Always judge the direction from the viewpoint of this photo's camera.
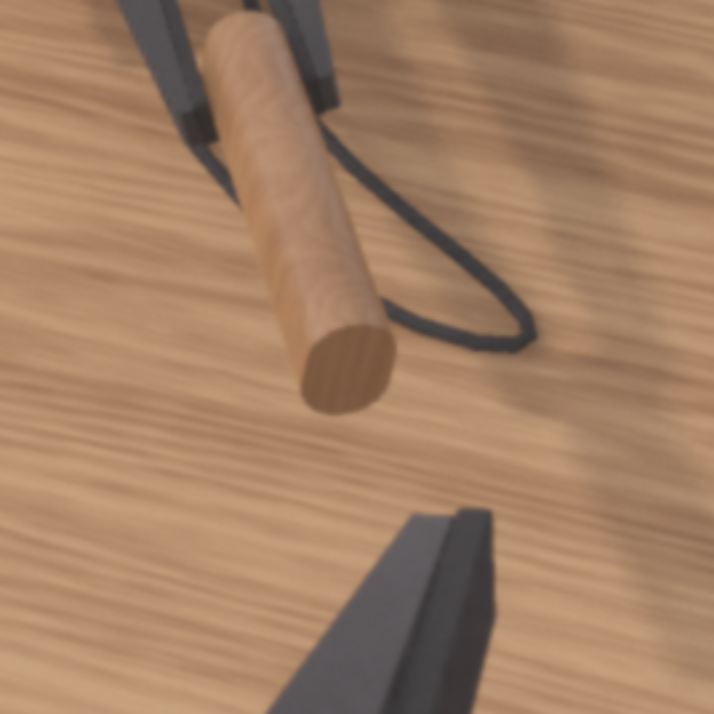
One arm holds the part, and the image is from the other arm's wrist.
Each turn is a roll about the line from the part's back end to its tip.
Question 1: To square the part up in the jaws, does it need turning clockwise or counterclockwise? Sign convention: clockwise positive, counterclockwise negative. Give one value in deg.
-20
